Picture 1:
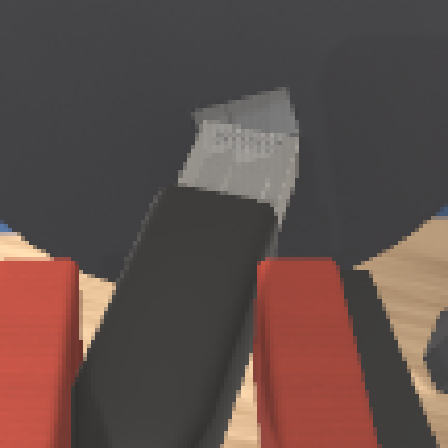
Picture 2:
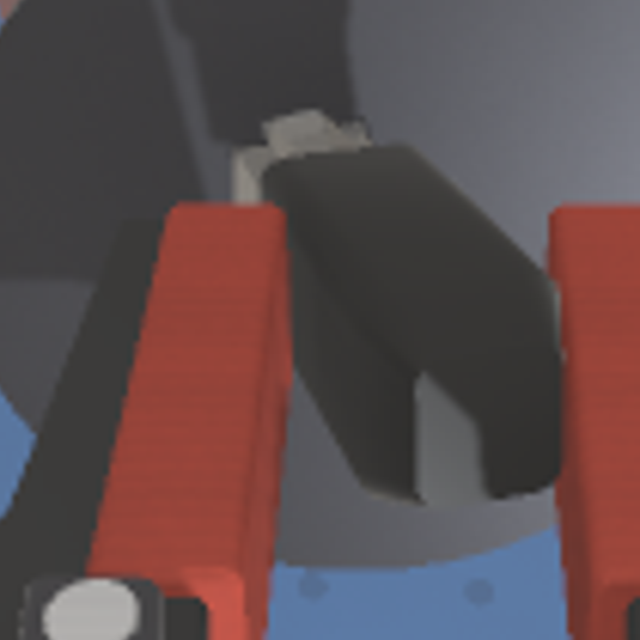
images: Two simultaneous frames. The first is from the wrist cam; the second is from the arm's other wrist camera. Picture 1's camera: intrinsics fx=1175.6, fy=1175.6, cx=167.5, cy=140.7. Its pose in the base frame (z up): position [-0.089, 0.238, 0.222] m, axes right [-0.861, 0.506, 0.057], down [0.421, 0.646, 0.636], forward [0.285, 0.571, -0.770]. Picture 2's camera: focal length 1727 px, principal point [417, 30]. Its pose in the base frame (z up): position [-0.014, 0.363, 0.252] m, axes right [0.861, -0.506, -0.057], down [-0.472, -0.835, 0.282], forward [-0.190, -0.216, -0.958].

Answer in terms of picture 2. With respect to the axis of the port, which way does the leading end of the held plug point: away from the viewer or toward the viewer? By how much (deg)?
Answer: Away, 13°
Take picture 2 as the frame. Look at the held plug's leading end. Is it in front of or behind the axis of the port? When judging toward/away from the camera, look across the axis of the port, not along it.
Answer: In front
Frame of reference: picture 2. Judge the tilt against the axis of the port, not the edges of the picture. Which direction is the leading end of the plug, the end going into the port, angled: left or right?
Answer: left
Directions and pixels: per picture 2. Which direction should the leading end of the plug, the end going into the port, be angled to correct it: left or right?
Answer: right
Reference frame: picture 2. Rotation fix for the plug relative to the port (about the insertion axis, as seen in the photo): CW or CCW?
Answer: CCW
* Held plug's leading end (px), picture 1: [250, 148]
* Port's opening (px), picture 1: [245, 122]
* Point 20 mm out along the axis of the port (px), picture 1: [260, 219]
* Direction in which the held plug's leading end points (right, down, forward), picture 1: [0.29, -0.64, 0.71]
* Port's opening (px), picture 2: [309, 170]
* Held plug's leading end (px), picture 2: [300, 178]
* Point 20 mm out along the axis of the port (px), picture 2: [288, 291]
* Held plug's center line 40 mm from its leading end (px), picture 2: [444, 365]
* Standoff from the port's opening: 4 mm
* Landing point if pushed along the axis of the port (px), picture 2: [304, 157]
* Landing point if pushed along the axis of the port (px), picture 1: [248, 131]
